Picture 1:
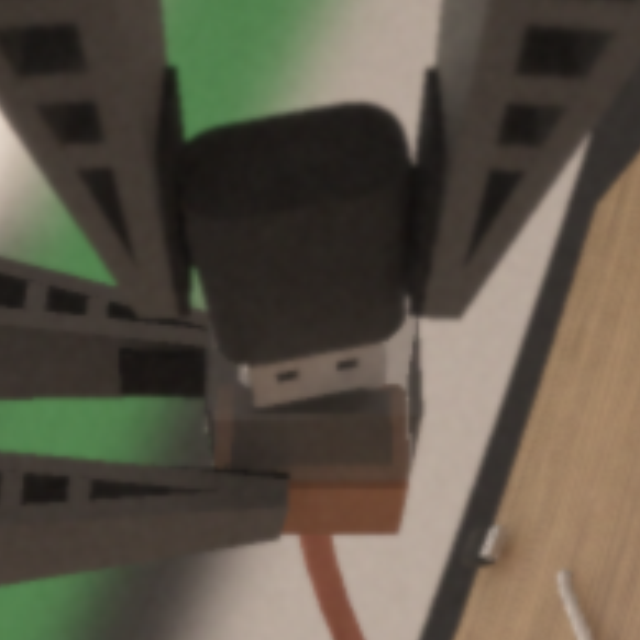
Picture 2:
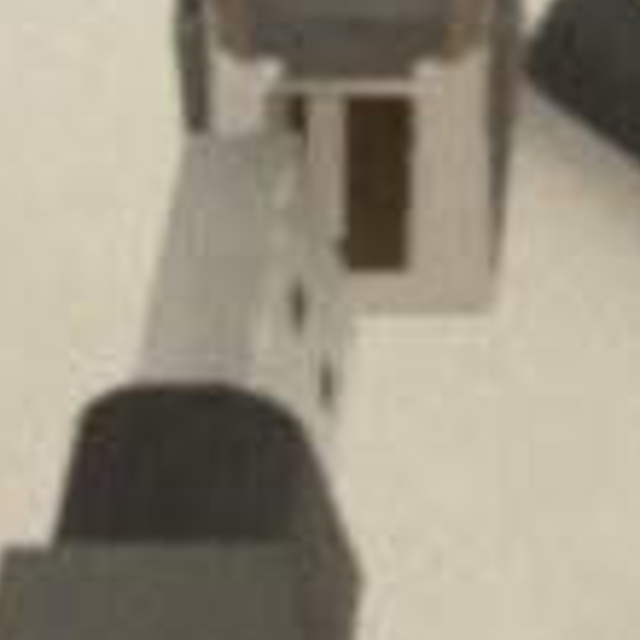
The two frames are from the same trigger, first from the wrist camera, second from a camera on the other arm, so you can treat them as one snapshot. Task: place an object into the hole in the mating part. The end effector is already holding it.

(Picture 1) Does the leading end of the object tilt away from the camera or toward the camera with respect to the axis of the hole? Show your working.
Leading end at (314, 374)
30 mm back along its center line: (296, 194)
If it were straight, that would be at (320, 152)
The difference has a component of 39.7 px toward the camera
At about 10.54 px/mm, that's 39.7 / 10.54 = 3.8 mm
Its rear end leans asin(3.8 / 30) = 7° that way, so its leading end points away from the camera
Final answer: Away
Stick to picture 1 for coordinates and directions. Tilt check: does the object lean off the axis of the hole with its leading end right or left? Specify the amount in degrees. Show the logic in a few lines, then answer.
Leading end at (314, 374)
30 mm back along its center line: (296, 194)
If it were straight, that would be at (320, 152)
The difference has a component of 22.7 px left
At about 14.59 px/mm, that's 22.7 / 14.59 = 1.6 mm
Its rear end leans asin(1.6 / 30) = 3° that way, so its leading end points right
Final answer: Right, 3°
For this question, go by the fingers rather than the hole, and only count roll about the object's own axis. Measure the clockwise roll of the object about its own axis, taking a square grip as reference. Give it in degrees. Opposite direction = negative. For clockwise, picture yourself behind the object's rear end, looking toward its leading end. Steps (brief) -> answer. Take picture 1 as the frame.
Across its leading end, its midline runs from (250, 387) to (379, 362)
Square in the fingers, that would run from (249, 375) to (380, 373)
So it's rolled about 11° counterclockwise
Final answer: -11
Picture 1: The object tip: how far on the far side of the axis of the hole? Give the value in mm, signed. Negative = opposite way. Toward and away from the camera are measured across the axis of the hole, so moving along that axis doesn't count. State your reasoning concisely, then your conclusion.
Picture 1: leading end at (314, 374), hole at (313, 359)
Picture 2: leading end at (276, 226), hole at (349, 187)
Let g be the gap along the axis, d the offset away from picture 1's camera, and s the offset to the right in picture 1
s ≈ 0.1 mm
In picture 1 it looks -1.4 mm out along the axis: 0.54 g + 0.84 d = -1.4
In picture 2 it looks 1.5 mm out along the axis: 0.82 g + 0.01 d + 0.57 s = 1.5
Solving: g = 1.8 mm, d = -2.8 mm
Final answer: -2.8
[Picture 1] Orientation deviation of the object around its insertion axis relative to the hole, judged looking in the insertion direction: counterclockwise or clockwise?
counterclockwise
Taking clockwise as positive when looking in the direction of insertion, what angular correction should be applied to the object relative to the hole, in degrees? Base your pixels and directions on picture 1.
11°
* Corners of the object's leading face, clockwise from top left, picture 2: (183, 130), (300, 126), (360, 313), (255, 314)
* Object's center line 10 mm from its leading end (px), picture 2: (237, 444)
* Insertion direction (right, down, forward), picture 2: [0.00, -0.89, 0.45]
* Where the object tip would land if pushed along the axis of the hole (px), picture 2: (277, 188)
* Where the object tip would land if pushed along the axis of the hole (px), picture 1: (314, 384)
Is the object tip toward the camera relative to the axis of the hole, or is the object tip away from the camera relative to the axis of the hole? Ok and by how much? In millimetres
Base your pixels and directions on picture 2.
Away, 0.1 mm
